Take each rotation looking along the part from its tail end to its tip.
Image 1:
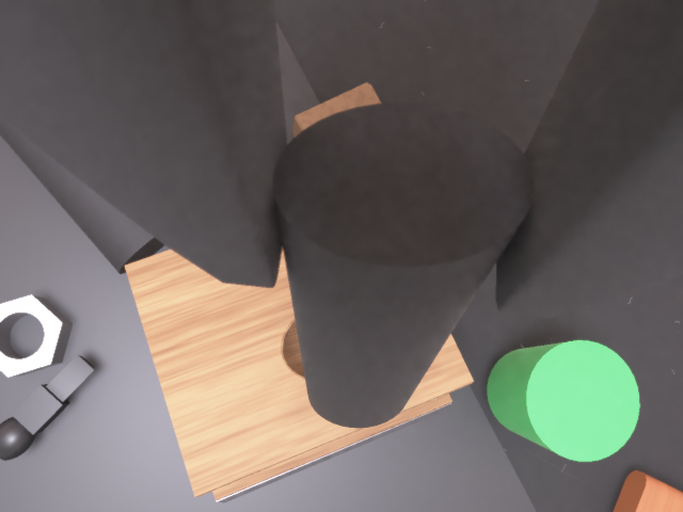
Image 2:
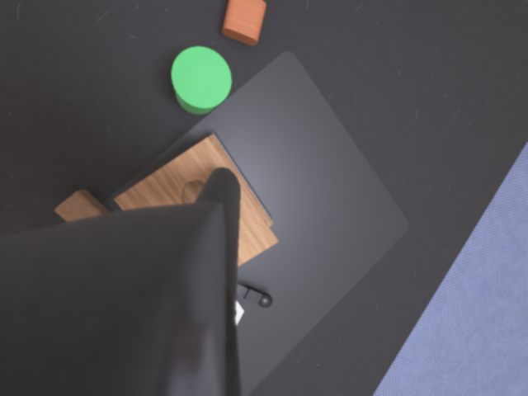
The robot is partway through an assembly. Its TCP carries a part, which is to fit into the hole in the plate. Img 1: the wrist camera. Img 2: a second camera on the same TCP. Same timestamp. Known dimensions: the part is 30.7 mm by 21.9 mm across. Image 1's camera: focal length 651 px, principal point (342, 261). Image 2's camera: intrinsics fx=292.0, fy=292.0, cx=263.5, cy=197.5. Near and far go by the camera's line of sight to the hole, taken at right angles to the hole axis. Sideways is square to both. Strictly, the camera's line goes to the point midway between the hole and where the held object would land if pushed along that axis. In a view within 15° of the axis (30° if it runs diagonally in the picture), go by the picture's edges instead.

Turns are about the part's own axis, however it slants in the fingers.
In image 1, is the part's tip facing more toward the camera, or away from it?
away

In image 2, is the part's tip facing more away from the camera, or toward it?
away

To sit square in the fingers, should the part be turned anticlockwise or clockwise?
clockwise
